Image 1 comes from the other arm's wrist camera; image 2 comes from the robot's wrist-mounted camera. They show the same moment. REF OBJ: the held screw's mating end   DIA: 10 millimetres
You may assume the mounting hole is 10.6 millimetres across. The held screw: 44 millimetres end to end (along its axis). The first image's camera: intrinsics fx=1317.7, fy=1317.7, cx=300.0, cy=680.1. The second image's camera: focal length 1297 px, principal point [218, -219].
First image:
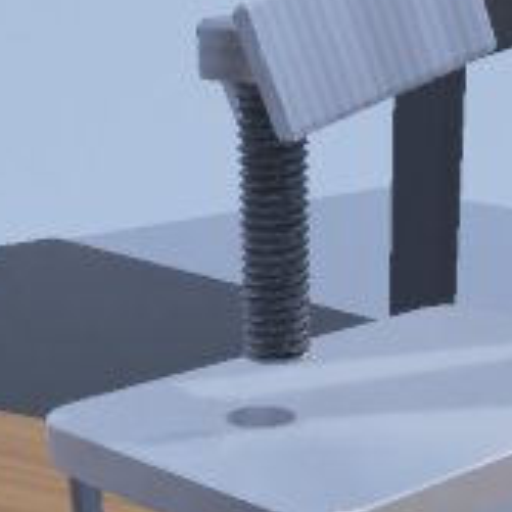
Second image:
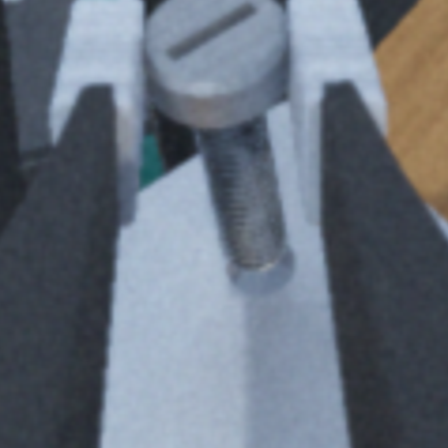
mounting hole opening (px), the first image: [260, 416]
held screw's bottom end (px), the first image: [277, 356]
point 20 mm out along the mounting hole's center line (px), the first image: [256, 278]
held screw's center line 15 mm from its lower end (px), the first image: [275, 249]
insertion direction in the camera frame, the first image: [0.01, 0.87, 0.49]
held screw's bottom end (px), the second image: [254, 244]
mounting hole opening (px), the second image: [260, 264]
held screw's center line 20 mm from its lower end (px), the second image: [236, 154]
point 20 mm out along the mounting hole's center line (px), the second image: [244, 179]
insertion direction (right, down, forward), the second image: [0.14, 0.81, 0.57]
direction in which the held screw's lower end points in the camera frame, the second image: [0.14, 0.81, 0.57]
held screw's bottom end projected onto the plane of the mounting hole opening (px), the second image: [262, 280]
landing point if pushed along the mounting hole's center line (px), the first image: [278, 415]

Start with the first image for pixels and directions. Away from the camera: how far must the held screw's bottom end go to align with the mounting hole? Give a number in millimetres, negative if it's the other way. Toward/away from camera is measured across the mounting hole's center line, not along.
-0.5
